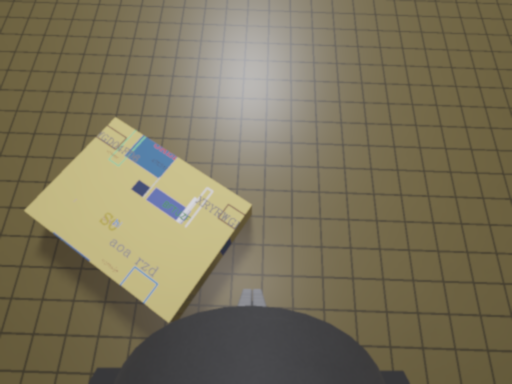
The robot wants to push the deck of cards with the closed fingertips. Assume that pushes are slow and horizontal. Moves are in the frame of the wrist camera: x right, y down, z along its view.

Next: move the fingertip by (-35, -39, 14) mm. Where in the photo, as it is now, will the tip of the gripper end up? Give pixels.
(182, 207)

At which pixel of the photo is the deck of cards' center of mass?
(145, 212)

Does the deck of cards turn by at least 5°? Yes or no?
Yes

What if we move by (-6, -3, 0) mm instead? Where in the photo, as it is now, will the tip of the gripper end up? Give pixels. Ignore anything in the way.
(238, 288)

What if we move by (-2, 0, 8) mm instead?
(248, 289)

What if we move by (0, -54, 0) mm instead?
(252, 177)
